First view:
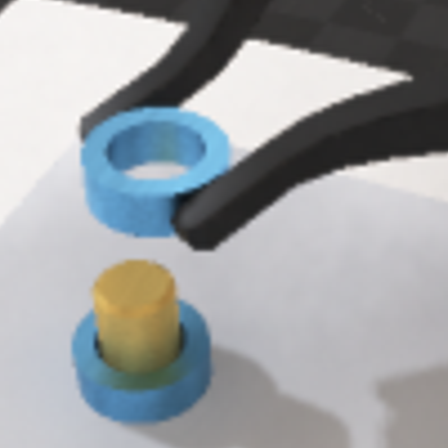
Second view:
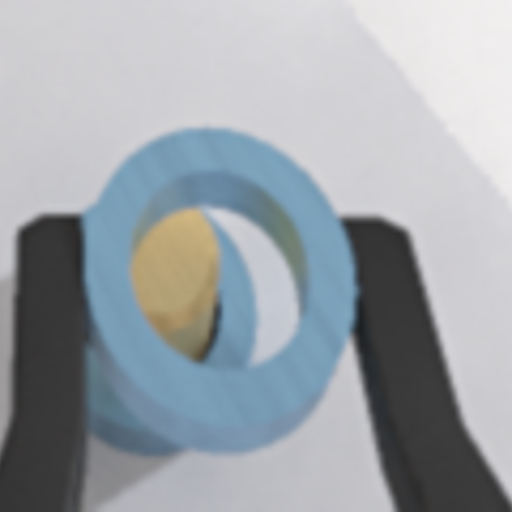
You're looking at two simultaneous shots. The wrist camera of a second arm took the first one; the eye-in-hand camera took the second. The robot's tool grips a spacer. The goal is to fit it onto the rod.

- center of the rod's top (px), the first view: (133, 283)
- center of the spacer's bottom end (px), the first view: (158, 192)
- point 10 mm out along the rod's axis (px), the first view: (127, 235)
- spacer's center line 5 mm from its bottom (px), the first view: (156, 166)
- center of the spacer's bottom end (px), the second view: (211, 299)
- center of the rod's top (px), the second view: (154, 251)
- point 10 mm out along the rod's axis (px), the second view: (159, 207)
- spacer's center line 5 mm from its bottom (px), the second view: (216, 278)
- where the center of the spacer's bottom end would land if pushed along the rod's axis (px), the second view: (203, 347)
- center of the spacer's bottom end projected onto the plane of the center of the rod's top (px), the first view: (163, 248)
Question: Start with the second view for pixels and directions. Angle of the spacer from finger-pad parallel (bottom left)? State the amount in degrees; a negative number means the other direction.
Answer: 0
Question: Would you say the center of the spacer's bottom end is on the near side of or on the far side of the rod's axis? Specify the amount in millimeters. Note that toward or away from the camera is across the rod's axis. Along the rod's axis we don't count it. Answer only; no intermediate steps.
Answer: near side, 7 mm
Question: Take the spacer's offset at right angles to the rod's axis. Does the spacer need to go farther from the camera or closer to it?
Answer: Farther from the camera, by 7 mm.
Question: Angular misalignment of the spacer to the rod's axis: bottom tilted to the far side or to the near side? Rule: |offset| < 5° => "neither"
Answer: neither
